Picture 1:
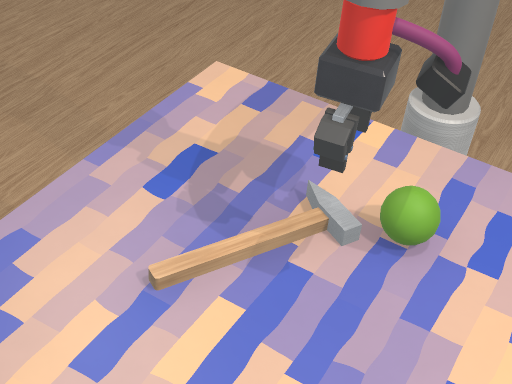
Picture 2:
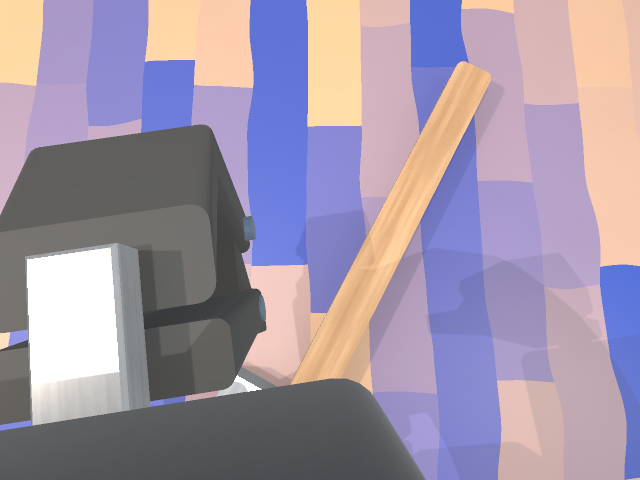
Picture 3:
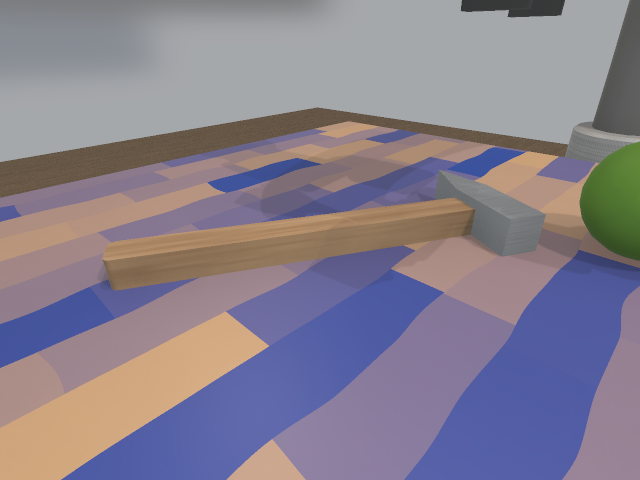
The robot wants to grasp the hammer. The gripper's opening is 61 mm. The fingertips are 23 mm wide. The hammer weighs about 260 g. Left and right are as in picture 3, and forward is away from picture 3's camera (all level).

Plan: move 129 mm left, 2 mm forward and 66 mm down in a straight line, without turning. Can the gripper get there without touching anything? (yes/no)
yes
